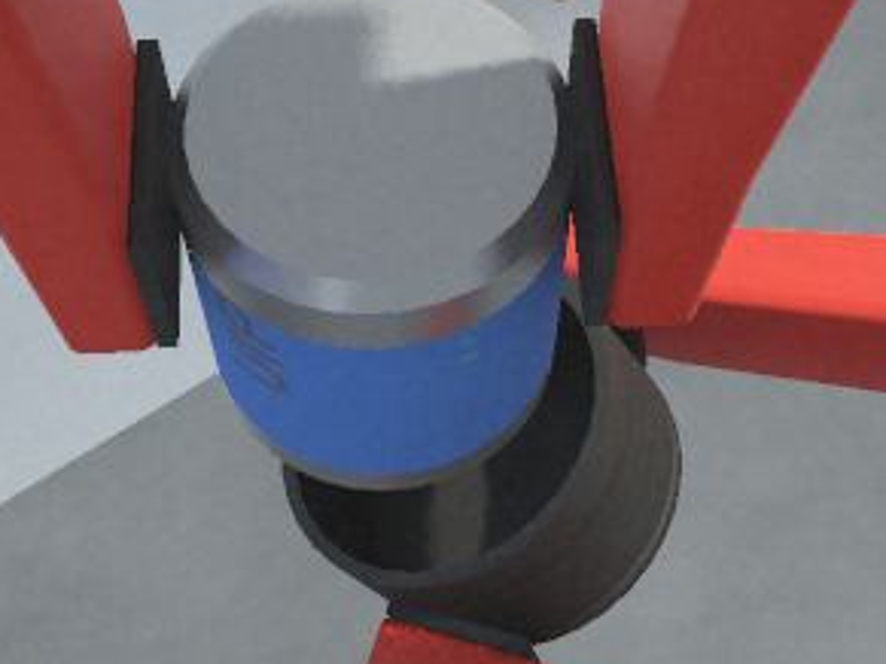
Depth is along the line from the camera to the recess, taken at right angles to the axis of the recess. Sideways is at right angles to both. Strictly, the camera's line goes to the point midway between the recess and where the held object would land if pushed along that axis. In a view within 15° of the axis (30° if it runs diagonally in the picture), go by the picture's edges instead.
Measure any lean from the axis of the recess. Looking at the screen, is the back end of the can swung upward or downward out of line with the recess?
upward
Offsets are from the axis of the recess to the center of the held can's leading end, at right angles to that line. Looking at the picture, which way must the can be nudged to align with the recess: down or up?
Down
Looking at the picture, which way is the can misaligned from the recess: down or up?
Up
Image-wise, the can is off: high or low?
High
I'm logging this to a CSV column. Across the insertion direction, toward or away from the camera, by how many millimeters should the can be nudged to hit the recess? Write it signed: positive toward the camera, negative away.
4.6
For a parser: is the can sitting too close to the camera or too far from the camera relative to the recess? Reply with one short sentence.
It is too far from the camera.
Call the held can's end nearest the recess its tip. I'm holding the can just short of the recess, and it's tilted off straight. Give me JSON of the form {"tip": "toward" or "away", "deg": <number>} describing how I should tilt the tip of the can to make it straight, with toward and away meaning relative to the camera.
{"tip": "toward", "deg": 19}
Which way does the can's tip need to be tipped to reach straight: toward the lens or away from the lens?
Toward the lens, by 19°.
